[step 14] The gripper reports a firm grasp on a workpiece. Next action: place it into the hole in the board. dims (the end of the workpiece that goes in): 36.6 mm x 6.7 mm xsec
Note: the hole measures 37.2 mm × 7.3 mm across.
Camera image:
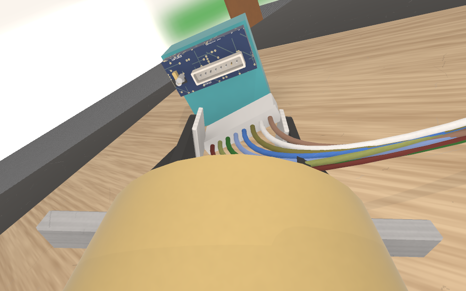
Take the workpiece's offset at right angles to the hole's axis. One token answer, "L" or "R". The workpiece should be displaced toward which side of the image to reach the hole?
L
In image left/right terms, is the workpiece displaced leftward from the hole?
No
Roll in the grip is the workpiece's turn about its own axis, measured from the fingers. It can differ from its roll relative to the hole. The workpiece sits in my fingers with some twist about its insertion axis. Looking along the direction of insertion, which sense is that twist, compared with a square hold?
Counterclockwise
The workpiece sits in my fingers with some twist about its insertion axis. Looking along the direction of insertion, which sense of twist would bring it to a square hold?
Clockwise
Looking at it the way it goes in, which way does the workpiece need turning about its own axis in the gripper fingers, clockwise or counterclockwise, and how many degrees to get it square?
32° clockwise
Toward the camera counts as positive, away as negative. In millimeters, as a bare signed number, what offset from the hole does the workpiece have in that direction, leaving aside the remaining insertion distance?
4
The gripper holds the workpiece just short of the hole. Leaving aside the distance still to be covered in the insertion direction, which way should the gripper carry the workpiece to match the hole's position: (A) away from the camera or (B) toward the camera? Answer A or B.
A
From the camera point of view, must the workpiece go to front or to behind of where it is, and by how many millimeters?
To behind, 4 mm
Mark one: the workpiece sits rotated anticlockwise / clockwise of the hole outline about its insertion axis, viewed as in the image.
anticlockwise
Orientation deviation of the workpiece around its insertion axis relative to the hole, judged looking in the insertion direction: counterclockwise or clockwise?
counterclockwise
